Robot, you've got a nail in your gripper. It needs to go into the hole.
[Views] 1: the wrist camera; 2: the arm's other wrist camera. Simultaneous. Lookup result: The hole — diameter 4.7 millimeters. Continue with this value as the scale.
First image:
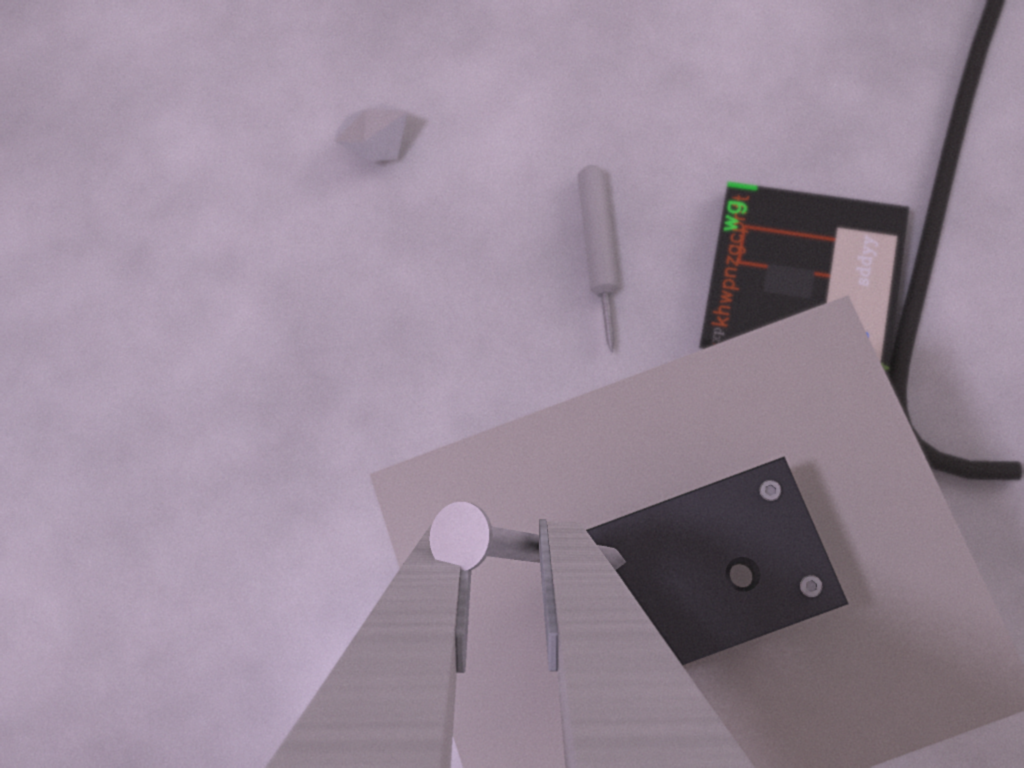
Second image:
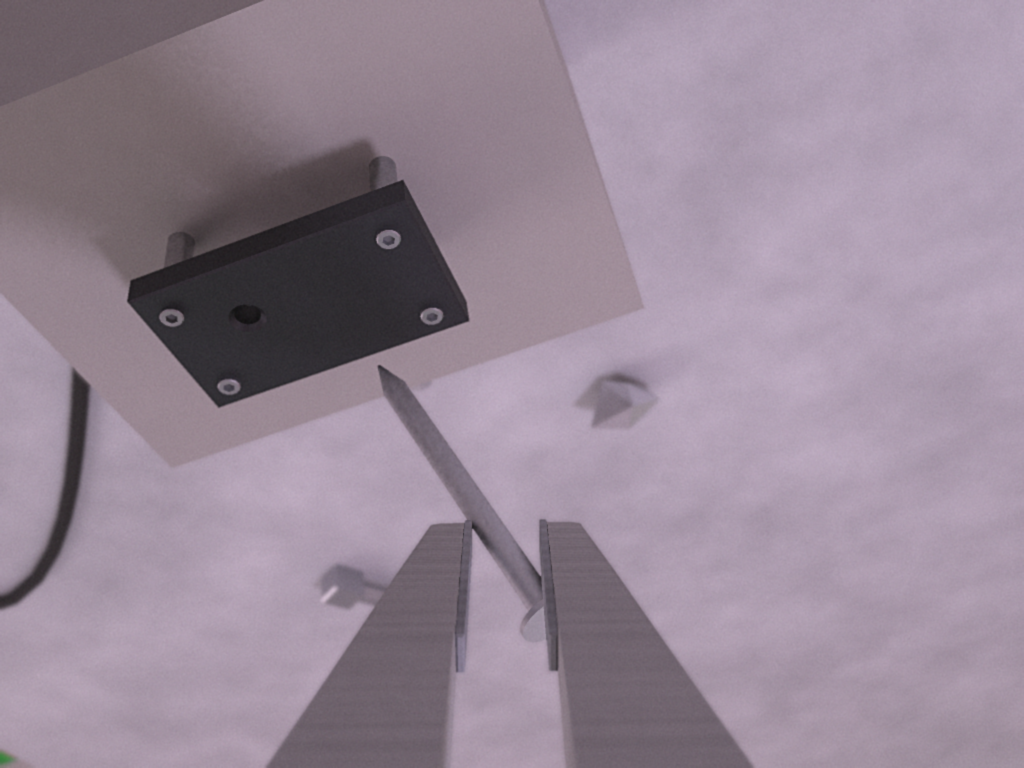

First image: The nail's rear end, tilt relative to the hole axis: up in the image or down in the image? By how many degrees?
down, 1°
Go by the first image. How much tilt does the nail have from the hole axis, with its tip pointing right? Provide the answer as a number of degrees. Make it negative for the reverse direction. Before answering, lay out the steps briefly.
Tip at (623, 561)
50 mm back along its center line: (488, 541)
If it were straight, that would be at (618, 529)
The difference has a component of 131.9 px left
At about 7.06 px/mm, that's 131.9 / 7.06 = 18.7 mm
Its rear end leans asin(18.7 / 50) = 22° that way, so its tip points right
Final answer: 22
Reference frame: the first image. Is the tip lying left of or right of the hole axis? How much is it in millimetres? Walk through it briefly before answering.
Tip at (623, 561), hole at (742, 574)
Gap along the axis ≈ 13.4 mm
Pushed straight in, it lands at (624, 567)
Its miss has a component of 117.6 px left
Scale that way ≈ 5.19 px/mm
Offset = 117.6 / 5.19 = 22.7 mm
Final answer: left, 22.7 mm
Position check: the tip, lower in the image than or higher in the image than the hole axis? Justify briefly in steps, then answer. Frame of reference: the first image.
Tip at (623, 561), hole at (742, 574)
Gap along the axis ≈ 13.4 mm
Pushed straight in, it lands at (624, 567)
Its miss has a component of 7.4 px up in the image
Scale that way ≈ 5.2 px/mm
Offset = 7.4 / 5.2 = 1.4 mm
Final answer: higher
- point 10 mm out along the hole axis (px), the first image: (747, 570)
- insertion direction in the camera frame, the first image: [0.11, 0.25, 0.96]
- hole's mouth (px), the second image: (247, 318)
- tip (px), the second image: (379, 366)
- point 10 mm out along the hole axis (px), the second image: (245, 357)
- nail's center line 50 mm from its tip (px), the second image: (522, 576)
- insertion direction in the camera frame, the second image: [-0.14, -0.72, 0.68]
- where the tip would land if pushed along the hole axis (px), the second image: (375, 313)
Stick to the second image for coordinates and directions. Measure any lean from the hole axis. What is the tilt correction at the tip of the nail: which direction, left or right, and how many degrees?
Right, 22°
